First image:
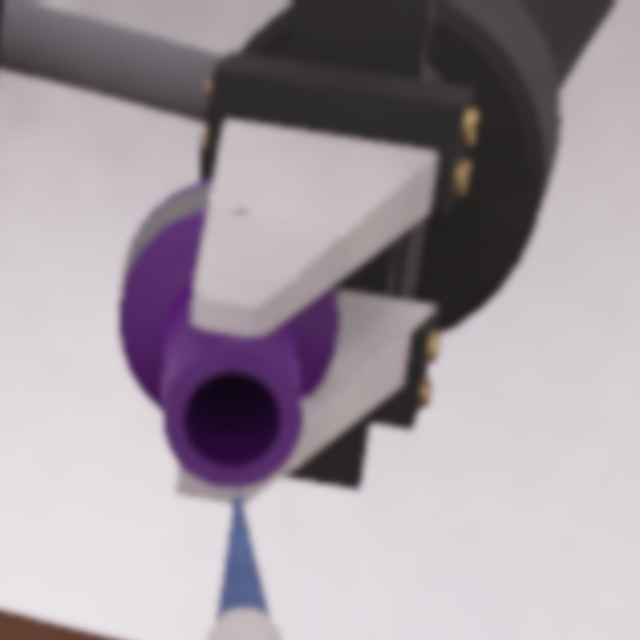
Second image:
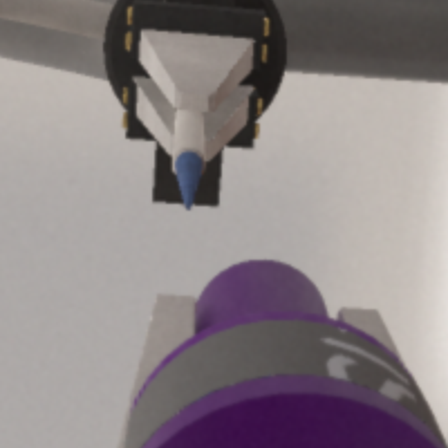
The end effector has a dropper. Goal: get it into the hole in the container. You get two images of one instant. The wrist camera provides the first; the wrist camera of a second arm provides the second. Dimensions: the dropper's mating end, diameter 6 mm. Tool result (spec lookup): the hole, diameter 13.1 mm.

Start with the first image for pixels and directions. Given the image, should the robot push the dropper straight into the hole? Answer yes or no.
No. Move the dropper 0.0108 m away from the viewer. Then slide it straight in.
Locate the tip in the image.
[237, 500]
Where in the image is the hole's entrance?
[232, 420]
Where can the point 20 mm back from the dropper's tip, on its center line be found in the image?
[241, 572]
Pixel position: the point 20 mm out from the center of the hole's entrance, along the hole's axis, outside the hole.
[234, 472]
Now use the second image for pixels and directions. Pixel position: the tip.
[188, 207]
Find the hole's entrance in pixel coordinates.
[260, 324]
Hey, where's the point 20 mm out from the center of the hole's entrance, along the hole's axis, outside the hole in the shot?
[254, 281]
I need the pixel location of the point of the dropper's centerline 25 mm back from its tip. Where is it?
[188, 177]
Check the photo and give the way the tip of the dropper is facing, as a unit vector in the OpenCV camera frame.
[0.04, 0.36, -0.93]
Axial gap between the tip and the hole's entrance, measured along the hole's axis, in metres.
0.0586 m
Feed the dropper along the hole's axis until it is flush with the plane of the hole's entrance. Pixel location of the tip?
[184, 310]
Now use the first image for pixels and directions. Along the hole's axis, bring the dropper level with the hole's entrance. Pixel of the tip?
[231, 338]
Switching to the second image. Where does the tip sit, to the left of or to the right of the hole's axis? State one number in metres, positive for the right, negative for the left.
-0.0104
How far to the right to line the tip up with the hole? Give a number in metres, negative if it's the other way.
0.0104
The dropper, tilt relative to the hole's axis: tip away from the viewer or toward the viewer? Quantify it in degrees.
0.0°
